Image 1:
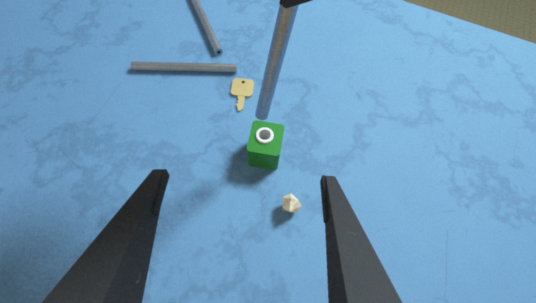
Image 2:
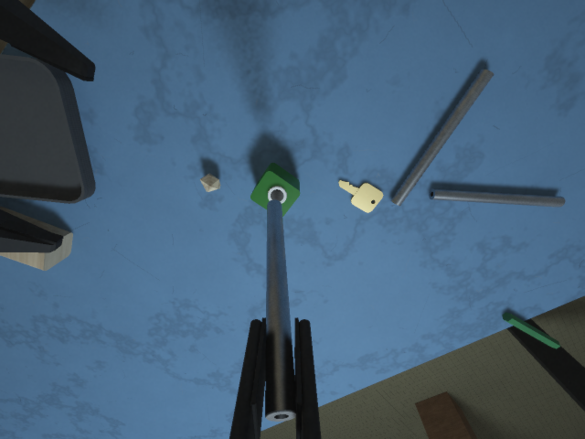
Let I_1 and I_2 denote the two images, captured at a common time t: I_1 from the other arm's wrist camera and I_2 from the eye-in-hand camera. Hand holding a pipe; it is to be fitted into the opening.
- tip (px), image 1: (261, 115)
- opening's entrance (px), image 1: (264, 134)
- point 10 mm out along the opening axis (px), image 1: (265, 128)
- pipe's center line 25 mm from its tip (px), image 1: (267, 90)
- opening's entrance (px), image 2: (277, 195)
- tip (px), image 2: (274, 205)
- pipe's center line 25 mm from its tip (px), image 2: (275, 229)
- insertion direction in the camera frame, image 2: [0.03, -0.41, 0.91]
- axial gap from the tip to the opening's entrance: 30.6 mm
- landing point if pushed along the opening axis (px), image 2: (277, 191)
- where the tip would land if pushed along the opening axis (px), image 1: (260, 135)
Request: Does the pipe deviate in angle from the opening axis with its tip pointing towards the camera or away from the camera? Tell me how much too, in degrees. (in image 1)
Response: 11 degrees towards
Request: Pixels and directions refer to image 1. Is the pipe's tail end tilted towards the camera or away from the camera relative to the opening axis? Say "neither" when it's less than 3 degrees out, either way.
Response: away
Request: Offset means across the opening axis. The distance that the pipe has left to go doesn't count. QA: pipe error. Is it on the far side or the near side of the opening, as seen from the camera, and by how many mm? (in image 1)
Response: Near side, 1.3 mm
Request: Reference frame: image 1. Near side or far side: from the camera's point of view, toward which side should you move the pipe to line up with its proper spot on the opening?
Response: Far side
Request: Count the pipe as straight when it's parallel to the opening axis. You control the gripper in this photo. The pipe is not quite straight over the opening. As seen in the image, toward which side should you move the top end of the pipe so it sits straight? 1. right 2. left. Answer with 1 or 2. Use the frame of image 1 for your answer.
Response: 2
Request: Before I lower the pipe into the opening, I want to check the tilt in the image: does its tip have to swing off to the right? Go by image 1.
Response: Yes
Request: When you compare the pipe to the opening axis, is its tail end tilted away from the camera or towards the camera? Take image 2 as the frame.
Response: away
